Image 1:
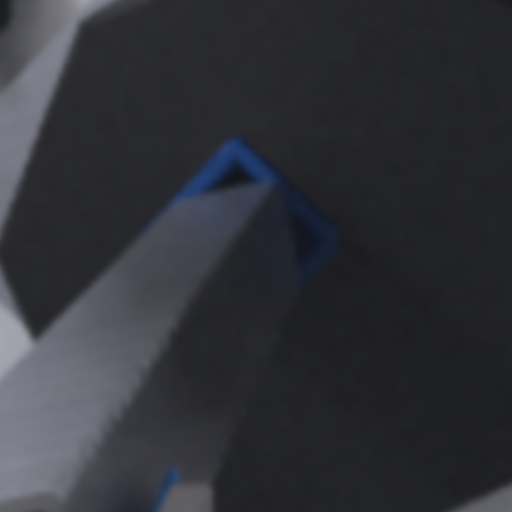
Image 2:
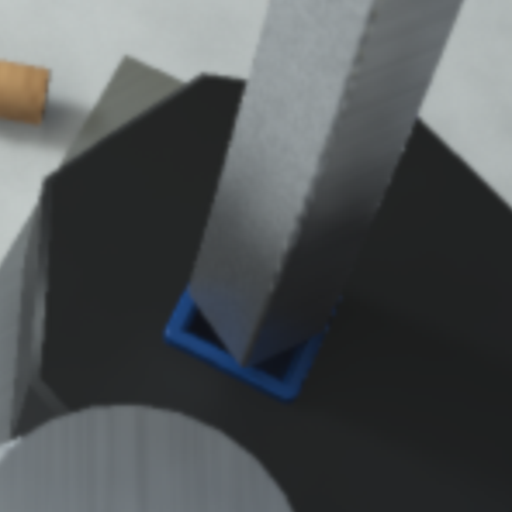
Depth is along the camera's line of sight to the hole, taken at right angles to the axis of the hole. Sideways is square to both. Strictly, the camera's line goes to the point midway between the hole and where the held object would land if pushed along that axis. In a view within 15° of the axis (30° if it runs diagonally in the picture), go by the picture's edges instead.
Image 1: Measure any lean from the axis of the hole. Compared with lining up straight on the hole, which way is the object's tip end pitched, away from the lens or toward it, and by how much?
Away from the lens, 4°

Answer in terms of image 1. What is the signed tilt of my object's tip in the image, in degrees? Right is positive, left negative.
3°

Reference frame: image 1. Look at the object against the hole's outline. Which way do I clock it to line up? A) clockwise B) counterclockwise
B
